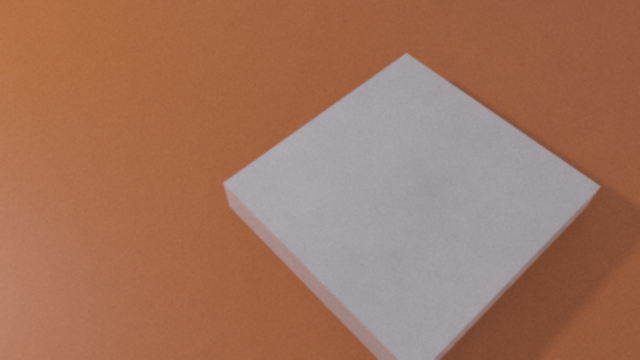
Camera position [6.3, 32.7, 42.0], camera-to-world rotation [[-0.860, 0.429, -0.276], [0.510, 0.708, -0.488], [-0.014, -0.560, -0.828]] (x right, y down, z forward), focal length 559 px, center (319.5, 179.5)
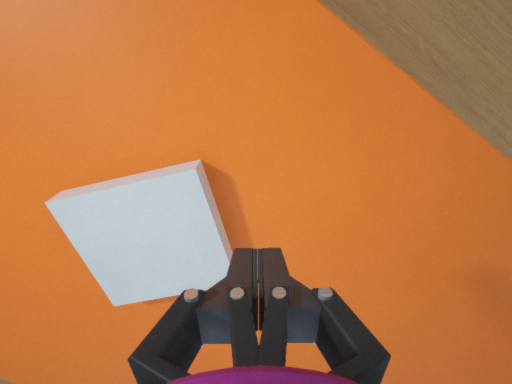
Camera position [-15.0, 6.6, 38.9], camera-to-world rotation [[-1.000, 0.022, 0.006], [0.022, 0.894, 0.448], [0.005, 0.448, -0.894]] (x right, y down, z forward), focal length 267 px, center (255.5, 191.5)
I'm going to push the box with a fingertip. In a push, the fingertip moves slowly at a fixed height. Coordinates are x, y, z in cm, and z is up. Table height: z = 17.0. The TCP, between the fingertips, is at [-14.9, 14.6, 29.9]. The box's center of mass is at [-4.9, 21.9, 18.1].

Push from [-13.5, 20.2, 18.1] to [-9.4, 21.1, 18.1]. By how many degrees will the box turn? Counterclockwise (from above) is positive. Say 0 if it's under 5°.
0
